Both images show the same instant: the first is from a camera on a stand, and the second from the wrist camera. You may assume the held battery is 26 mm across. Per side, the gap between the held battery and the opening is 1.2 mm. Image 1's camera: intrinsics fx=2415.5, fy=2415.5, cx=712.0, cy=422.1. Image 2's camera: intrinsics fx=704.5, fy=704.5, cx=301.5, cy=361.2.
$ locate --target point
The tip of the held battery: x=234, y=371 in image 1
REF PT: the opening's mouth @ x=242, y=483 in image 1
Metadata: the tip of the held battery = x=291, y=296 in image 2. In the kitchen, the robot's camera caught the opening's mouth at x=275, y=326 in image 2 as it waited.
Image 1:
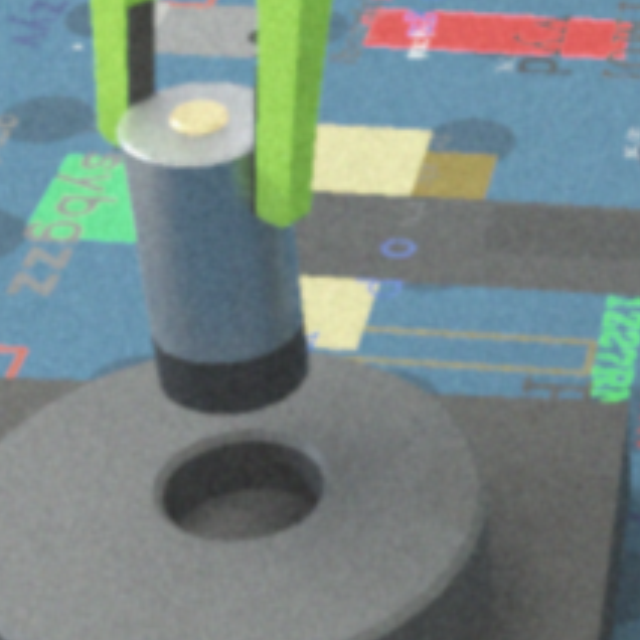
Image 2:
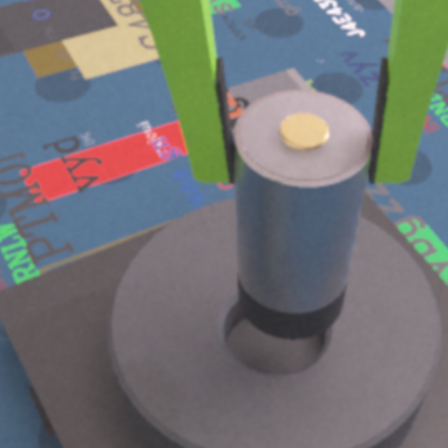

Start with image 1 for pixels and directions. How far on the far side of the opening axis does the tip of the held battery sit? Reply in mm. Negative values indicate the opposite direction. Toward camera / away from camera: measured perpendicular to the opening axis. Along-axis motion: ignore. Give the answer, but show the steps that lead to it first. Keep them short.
Image 1: bottom at x=234, y=371, opening at x=242, y=483
Image 2: bottom at x=291, y=296, opening at x=275, y=326
Let g be the gap along the axis, d the offset away from image 1's camera, and s the offset to the right in image 1
s ≈ 1.3 mm
In image 1 it looks 19.5 mm out along the axis: 0.78 g + 0.62 d = 19.5
In image 2 it looks 7.6 mm out along the axis: 0.56 g - 0.53 d - 0.63 s = 7.6
Solving: g = 20.5 mm, d = 5.7 mm
Final answer: 5.7
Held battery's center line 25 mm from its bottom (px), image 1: x=217, y=250
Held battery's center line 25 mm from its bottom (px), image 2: x=296, y=226
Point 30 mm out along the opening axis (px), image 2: x=278, y=255
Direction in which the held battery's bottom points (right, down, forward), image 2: [-0.06, 0.52, 0.85]
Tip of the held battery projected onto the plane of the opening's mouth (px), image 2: x=287, y=341
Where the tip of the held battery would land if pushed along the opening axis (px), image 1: x=247, y=463
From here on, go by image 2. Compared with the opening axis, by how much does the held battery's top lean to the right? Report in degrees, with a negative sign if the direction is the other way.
0
